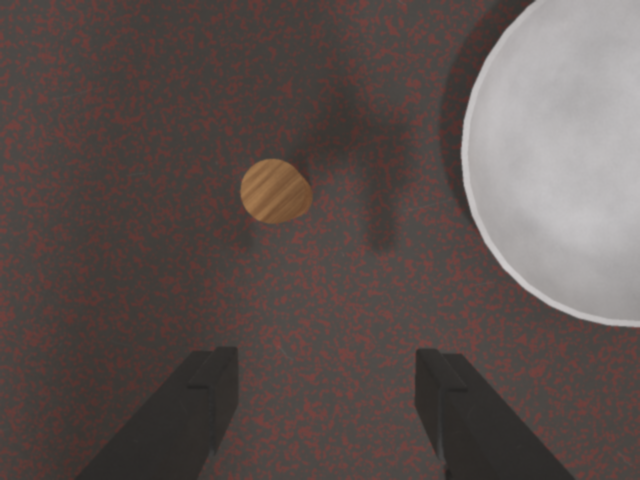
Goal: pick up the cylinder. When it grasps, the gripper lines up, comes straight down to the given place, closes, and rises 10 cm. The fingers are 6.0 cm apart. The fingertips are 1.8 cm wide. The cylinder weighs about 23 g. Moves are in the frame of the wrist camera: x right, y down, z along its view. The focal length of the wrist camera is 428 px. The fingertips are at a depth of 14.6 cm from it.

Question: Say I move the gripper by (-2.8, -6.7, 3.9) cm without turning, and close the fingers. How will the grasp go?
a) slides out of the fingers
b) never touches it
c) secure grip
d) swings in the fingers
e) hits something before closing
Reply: c

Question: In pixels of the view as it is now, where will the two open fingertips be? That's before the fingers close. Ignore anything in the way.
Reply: (190, 193) and (328, 193)

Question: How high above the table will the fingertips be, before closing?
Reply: 6.1 cm
